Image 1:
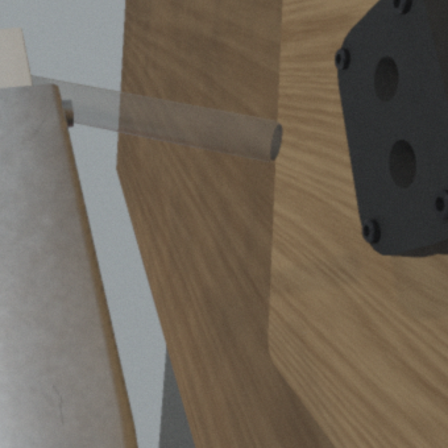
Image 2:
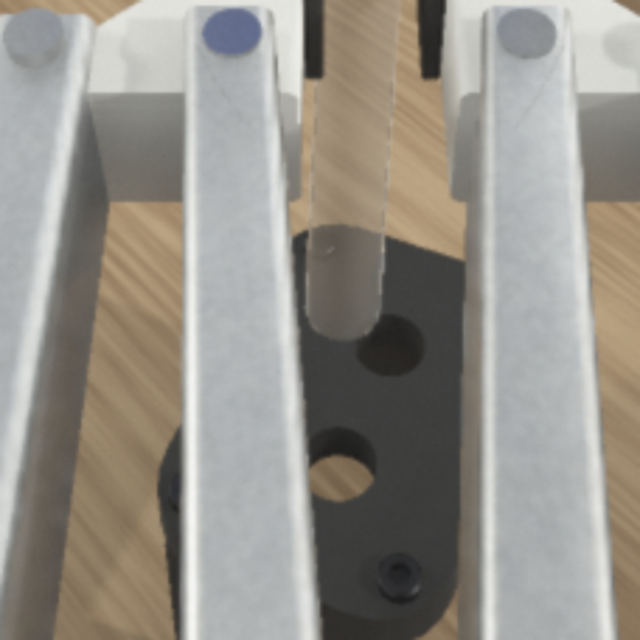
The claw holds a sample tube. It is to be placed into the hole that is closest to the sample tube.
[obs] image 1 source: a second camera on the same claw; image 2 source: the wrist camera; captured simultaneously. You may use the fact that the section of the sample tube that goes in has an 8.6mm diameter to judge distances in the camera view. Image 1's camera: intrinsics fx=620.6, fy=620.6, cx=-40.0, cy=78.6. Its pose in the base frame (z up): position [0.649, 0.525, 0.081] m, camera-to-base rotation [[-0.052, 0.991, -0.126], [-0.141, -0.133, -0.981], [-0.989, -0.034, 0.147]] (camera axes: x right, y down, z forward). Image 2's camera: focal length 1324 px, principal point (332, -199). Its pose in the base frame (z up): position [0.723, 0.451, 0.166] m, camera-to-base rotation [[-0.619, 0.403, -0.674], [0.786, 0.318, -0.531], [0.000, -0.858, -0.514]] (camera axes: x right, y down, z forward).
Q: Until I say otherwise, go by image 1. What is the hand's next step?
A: Tilt the sample tube's rear end 9° toward the bottom of the picture and 5° to the near side, pivoting on its tip. Shift the sample tube 3.1 mm toward the bottom of the picture and 2.1 mm to the near side. Then slide it straight in.
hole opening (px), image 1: (402, 164)
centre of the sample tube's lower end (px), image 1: (276, 142)
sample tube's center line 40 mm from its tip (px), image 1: (80, 104)
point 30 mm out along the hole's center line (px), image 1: (240, 156)
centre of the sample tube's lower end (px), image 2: (342, 316)
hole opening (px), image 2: (338, 463)
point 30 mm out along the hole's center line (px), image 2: (338, 299)
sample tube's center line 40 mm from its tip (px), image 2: (358, 13)
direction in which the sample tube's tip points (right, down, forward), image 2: [-0.04, 0.93, 0.35]
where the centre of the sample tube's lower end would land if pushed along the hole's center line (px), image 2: (341, 434)
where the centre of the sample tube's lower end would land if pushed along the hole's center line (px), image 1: (396, 147)

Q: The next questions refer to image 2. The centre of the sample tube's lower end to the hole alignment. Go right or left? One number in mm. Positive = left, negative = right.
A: +0.4

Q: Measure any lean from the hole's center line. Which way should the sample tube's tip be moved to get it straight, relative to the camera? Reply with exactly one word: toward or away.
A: away
